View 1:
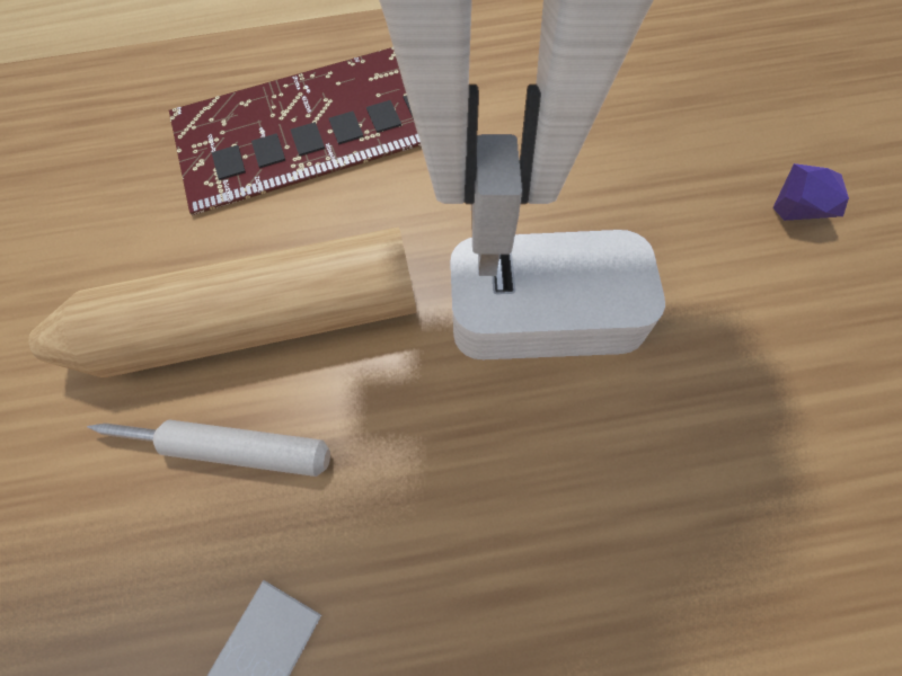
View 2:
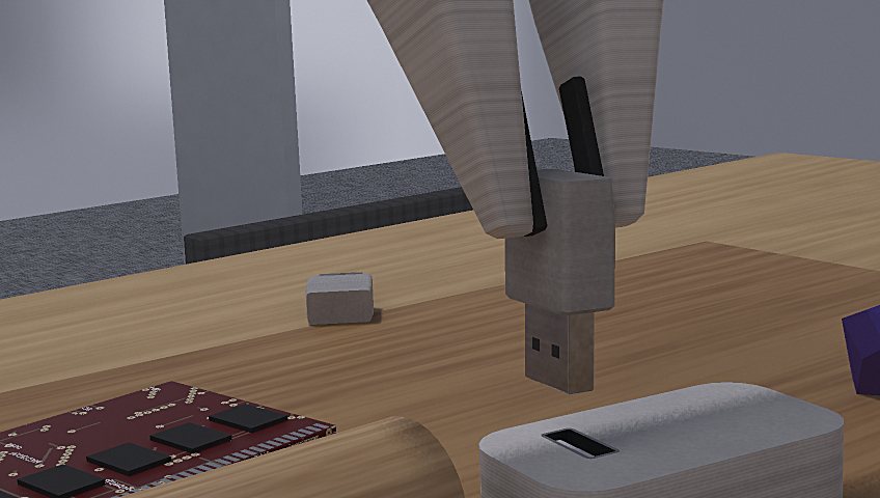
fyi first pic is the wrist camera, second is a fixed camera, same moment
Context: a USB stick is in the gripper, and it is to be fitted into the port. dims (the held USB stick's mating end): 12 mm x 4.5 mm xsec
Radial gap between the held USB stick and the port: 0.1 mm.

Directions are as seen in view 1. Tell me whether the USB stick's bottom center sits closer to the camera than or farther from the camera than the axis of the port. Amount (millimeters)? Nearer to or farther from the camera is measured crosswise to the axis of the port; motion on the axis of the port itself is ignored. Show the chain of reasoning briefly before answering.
View 1: bottom at (486, 256), port at (502, 272)
View 2: bottom at (558, 383), port at (579, 443)
Let g be the gap along the axis, d the offset away from view 1's camera, and s the offset to the right in view 1
s ≈ -4.4 mm
In view 1 it looks 3.5 mm out along the axis: 0.55 g + 0.84 d + 0.02 s = 3.5
In view 2 it looks 8.6 mm out along the axis: 0.94 g + 0.3 d + 0.15 s = 8.6
Solving: g = 10.7 mm, d = -2.8 mm
Answer: Closer, 2.8 mm
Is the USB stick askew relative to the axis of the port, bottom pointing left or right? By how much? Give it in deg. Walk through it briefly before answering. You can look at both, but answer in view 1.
Bottom at (486, 256)
30 mm back along its center line: (497, 166)
If it were straight, that would be at (492, 169)
The difference has a component of 5.6 px right
At about 5.08 px/mm, that's 5.6 / 5.08 = 1.1 mm
Its top leans asin(1.1 / 30) = 2° that way, so its bottom points left
Answer: Left, 2 degrees
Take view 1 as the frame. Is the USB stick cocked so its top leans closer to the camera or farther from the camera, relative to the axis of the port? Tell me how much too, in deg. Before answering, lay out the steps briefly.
Bottom at (486, 256)
30 mm back along its center line: (497, 166)
If it were straight, that would be at (492, 169)
The difference has a component of 3.5 px farther from the camera
At about 3.86 px/mm, that's 3.5 / 3.86 = 0.9 mm
Its top leans asin(0.9 / 30) = 2° that way, so its bottom points closer to the camera
Answer: Farther, 2 degrees
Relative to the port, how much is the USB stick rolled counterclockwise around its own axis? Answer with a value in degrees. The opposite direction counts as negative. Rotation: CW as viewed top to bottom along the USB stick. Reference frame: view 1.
-2
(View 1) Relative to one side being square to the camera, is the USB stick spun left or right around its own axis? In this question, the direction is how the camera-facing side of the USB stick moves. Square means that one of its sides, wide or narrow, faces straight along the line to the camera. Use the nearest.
Right
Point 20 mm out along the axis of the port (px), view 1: (507, 225)
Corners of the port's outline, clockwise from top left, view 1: (492, 253), (509, 253), (513, 291), (495, 292)
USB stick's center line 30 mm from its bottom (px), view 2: (558, 179)
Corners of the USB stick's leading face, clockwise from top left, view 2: (524, 377), (550, 373), (594, 391), (568, 395)
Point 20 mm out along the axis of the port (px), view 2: (576, 314)
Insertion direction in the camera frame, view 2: [0.04, 0.98, 0.19]
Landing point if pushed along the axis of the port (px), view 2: (560, 453)
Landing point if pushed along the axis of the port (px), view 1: (485, 279)
